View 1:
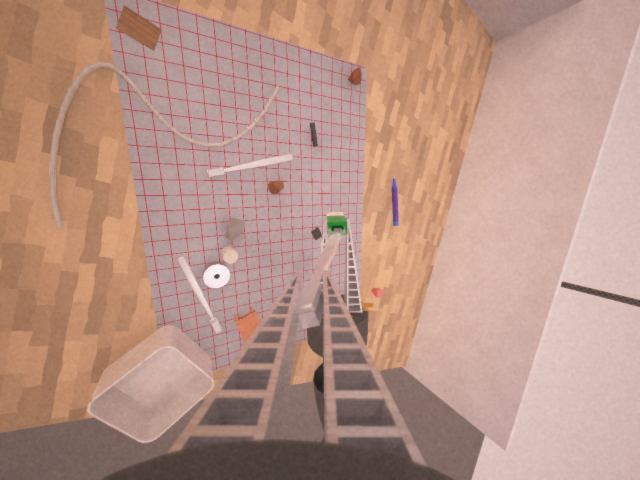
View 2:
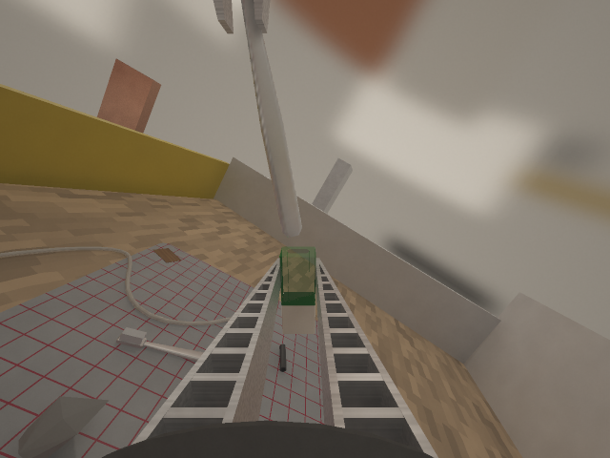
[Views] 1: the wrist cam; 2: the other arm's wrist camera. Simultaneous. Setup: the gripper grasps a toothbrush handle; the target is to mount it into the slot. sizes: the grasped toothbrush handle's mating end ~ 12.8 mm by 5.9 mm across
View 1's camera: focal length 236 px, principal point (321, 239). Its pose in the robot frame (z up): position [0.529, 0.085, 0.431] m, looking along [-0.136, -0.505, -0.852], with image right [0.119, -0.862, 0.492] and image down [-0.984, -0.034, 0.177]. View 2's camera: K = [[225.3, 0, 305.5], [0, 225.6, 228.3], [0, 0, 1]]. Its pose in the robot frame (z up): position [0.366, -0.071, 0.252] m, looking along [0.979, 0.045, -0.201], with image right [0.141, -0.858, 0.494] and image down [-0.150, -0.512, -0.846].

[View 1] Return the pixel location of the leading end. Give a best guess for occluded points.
(335, 235)
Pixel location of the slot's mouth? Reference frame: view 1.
(337, 228)
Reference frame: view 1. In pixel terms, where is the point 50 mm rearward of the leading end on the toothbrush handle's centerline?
(329, 249)
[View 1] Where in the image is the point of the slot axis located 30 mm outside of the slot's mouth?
(339, 236)
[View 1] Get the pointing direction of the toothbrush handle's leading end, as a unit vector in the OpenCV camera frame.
[0.17, -0.26, 0.95]
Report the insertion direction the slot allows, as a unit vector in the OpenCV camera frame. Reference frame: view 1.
[0.00, -0.30, 0.96]
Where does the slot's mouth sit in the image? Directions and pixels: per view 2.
(298, 251)
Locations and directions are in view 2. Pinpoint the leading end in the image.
(293, 235)
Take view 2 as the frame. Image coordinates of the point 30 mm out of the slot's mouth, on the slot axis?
(297, 205)
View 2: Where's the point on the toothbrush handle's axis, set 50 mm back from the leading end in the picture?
(276, 150)
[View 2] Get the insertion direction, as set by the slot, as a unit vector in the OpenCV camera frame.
[0.00, 0.95, 0.31]
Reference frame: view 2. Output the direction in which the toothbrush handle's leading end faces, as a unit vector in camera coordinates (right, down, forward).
[0.17, 0.95, 0.27]
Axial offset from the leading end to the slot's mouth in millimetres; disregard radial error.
12.3 mm
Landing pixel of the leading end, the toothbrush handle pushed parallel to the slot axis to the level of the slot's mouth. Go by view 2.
(293, 254)
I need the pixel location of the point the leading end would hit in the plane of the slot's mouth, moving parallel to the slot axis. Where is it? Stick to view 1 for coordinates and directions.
(335, 232)
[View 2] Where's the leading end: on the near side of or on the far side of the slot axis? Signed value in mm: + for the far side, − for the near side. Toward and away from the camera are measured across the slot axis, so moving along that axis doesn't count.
-4.6
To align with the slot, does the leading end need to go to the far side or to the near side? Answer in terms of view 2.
far side
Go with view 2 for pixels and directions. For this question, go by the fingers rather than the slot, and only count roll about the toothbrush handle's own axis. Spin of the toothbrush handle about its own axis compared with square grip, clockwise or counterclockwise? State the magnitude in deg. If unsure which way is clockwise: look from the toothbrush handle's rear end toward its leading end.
counterclockwise, 20.9°
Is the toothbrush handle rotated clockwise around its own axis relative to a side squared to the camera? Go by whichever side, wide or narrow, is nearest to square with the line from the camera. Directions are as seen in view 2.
no
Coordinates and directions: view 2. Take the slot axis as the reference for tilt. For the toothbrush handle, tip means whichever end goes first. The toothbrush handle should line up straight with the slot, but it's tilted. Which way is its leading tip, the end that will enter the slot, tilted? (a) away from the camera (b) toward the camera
b
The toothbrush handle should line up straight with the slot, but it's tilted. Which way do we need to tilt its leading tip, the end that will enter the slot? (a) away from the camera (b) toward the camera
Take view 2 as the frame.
a
